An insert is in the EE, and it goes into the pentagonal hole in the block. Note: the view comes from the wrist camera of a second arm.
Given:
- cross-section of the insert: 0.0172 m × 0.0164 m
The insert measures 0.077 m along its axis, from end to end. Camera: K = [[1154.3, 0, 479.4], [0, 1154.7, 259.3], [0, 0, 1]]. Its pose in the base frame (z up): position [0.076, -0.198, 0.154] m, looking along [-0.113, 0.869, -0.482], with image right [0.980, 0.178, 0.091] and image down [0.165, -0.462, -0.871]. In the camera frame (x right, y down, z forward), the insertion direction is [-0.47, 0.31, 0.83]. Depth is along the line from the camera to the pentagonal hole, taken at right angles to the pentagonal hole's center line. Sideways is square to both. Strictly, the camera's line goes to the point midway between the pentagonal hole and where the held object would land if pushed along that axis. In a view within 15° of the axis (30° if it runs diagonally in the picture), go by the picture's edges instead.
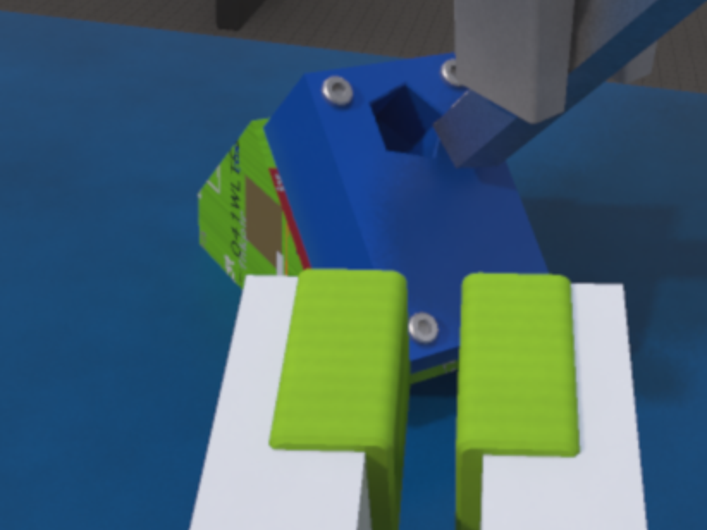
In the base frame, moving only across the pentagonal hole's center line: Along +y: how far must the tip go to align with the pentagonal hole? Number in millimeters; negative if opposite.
-4
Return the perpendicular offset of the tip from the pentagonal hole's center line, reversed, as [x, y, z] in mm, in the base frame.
[-11.2, -3.8, 5.2]
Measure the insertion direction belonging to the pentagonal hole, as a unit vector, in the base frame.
[-0.50, 0.49, -0.71]
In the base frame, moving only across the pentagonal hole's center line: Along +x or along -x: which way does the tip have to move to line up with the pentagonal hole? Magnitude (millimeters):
11 mm -x
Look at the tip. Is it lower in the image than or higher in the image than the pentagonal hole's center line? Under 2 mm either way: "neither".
Lower
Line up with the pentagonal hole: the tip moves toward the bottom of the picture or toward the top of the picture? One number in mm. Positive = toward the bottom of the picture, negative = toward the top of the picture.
-11
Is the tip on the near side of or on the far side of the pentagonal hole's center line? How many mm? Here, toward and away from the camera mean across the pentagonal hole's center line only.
6 mm to the far side
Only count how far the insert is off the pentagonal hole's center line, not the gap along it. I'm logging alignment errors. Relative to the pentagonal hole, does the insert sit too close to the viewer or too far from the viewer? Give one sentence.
It sits too far from the viewer.
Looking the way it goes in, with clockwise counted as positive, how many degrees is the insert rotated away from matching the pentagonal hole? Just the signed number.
-10
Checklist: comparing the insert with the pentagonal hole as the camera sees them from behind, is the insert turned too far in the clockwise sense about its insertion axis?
No
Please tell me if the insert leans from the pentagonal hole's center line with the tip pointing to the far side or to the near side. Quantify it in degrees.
0 degrees
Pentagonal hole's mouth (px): [408, 121]
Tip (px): [469, 136]
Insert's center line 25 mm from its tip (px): [526, 86]
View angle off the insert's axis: 37 degrees
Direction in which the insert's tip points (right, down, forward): [-0.47, 0.31, 0.83]
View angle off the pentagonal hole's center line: 36 degrees
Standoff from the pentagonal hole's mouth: 5 mm
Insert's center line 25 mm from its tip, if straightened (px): [526, 86]
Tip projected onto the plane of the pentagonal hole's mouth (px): [460, 144]
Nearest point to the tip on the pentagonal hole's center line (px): [417, 112]
